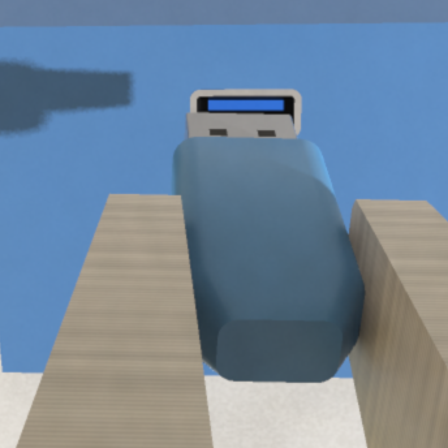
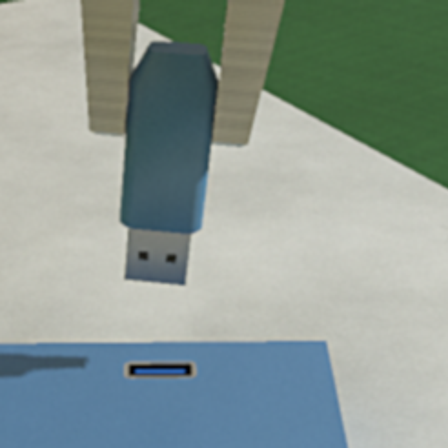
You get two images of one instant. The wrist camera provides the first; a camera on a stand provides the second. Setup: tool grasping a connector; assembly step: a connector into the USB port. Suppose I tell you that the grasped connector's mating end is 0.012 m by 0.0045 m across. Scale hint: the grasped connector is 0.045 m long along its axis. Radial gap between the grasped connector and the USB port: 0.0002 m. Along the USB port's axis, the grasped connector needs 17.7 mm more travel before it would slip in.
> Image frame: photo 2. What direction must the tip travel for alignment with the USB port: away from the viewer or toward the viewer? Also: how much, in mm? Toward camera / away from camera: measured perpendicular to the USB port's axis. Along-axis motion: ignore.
toward, 4.8 mm
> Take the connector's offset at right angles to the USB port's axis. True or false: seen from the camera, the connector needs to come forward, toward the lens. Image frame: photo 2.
True
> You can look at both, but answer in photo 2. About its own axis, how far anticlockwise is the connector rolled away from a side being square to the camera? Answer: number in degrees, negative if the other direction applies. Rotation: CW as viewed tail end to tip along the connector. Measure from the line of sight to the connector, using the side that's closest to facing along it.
-2
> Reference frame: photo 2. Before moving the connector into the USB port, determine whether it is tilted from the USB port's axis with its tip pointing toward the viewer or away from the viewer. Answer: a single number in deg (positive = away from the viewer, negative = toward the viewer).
2
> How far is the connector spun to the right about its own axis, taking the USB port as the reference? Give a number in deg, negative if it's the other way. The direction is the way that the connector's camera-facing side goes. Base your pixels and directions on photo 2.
-4
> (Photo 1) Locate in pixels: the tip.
[237, 131]
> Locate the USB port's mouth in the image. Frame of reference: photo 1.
[245, 114]
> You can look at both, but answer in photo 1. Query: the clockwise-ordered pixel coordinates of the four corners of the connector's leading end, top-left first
[185, 111], [291, 114], [287, 150], [183, 148]
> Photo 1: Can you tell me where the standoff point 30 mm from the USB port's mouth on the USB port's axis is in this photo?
[242, 215]
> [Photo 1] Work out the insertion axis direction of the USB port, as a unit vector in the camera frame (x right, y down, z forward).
[0.09, -0.49, 0.87]
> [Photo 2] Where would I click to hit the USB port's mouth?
[160, 370]
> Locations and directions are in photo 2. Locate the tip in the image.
[155, 278]
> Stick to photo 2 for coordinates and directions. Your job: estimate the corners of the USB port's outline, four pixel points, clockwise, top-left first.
[128, 364], [191, 363], [192, 376], [128, 376]
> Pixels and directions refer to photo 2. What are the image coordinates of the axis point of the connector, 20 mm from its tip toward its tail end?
[164, 182]
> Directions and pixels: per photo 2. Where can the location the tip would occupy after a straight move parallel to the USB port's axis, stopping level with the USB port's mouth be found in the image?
[156, 358]
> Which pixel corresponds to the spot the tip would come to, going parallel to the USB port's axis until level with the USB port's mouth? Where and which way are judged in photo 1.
[239, 78]
